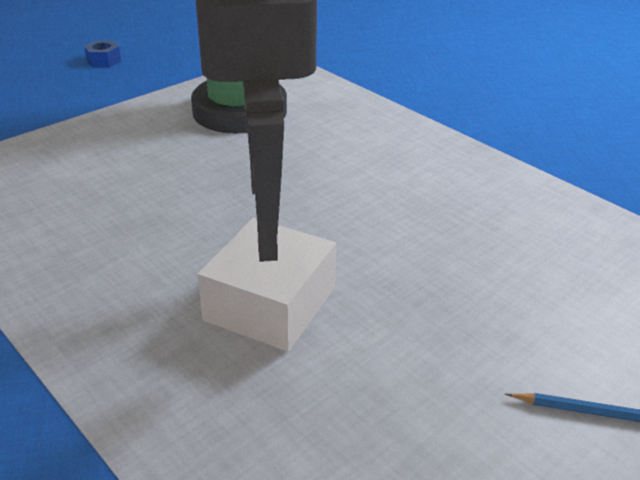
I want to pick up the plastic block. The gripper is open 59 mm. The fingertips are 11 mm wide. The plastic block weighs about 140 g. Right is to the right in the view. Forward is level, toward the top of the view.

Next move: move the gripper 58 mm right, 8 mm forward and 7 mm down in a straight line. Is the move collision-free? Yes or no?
Yes
